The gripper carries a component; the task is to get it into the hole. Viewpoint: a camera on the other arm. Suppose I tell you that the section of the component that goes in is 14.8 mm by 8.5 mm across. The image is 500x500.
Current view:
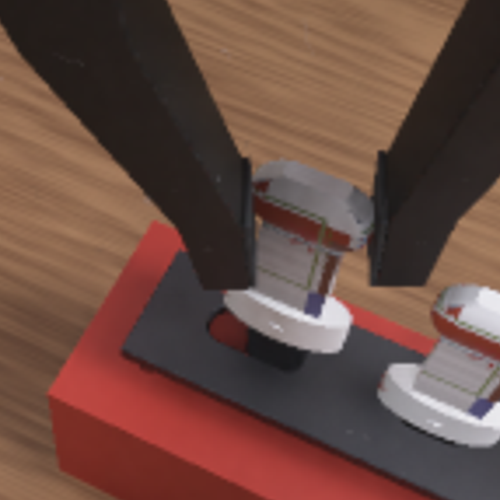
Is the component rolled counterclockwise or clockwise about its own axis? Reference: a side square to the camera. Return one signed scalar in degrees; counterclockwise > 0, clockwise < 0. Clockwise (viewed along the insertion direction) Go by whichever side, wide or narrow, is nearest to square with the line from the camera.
-12
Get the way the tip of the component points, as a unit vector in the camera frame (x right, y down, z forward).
[0.01, 0.48, 0.88]
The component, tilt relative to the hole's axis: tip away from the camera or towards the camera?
Towards
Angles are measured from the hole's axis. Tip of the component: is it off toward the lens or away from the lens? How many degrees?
Toward the lens, 2°
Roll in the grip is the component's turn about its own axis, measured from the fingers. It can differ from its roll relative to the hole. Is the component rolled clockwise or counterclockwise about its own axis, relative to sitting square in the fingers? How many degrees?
Clockwise, 24 deg
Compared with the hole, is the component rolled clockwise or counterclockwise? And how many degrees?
Clockwise, 1 deg
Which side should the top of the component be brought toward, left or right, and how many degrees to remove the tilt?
Right, 2°
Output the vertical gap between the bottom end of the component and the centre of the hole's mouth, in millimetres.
0.7 mm
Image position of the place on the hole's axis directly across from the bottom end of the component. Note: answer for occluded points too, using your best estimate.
(244, 328)
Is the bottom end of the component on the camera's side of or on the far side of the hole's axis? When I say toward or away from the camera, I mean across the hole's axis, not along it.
Camera's side
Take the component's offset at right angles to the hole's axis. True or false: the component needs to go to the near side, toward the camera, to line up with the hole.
False
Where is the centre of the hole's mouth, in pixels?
(243, 329)
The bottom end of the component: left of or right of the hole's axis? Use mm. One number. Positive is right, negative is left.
+8.6
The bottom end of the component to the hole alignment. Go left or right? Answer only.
Left
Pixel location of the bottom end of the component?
(275, 351)
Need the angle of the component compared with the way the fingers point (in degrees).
15 deg
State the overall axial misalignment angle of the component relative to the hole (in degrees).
3 deg
